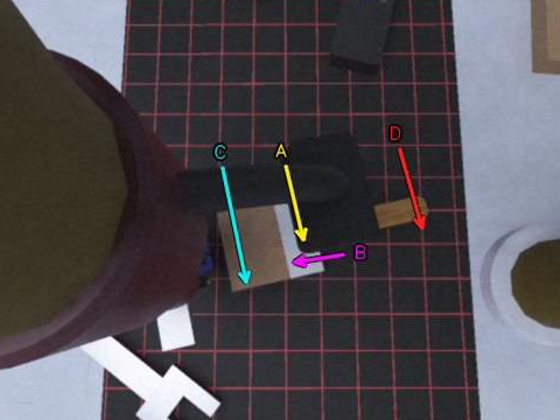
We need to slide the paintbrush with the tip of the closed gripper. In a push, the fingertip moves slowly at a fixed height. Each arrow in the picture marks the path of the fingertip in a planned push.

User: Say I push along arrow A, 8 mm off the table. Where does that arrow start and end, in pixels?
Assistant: From [286, 166] to [303, 239]

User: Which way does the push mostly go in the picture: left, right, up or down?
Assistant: down

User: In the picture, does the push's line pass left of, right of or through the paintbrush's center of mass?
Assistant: Through it

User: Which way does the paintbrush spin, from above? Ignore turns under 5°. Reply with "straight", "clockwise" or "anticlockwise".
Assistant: straight
